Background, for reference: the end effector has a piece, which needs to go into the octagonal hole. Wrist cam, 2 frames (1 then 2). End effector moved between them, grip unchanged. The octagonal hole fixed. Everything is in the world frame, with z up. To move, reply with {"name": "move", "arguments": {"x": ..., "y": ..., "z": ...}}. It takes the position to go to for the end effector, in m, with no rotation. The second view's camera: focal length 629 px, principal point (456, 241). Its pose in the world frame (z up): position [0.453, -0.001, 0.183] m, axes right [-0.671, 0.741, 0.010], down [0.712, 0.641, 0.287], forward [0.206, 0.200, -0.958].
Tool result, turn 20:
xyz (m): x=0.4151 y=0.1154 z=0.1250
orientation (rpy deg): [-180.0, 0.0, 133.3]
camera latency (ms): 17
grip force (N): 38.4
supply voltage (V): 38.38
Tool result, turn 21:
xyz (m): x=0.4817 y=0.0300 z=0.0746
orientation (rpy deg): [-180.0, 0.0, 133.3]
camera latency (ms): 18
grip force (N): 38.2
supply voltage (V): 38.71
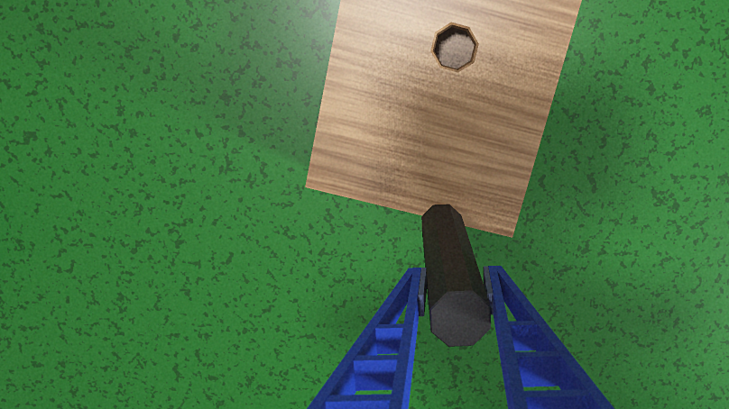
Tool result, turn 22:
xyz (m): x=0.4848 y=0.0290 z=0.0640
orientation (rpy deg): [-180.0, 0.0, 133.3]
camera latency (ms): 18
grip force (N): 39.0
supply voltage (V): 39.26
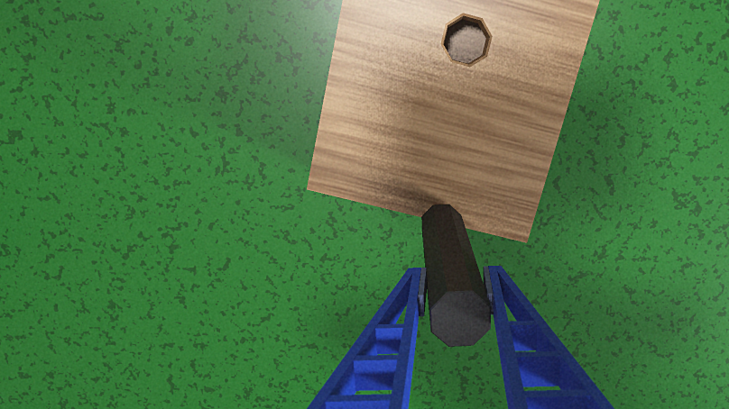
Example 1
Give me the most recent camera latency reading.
18 ms
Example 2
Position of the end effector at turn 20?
x=0.4151 y=0.1154 z=0.1250
